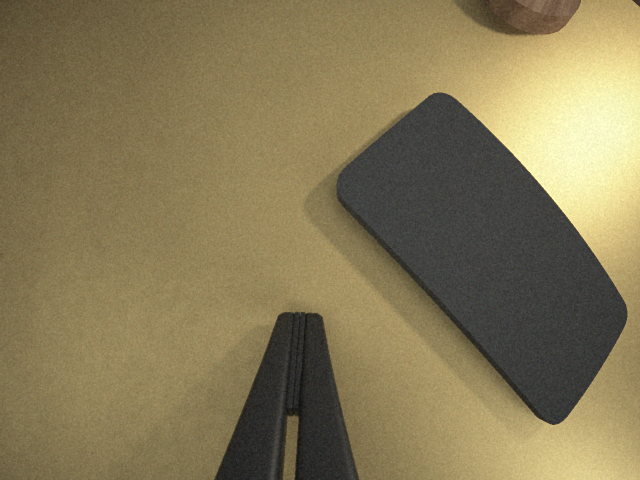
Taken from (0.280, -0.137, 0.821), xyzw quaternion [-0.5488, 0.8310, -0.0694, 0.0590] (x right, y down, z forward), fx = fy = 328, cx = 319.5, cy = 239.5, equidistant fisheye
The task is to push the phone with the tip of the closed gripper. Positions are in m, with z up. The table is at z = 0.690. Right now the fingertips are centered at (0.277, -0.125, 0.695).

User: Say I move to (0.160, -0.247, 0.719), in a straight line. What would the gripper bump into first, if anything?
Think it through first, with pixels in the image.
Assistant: Path of the gripper's tip: (300, 317) to (637, 417)
Height above the table: 0.005 m to 0.029 m
Nothing is in the way.
Answer: Nothing
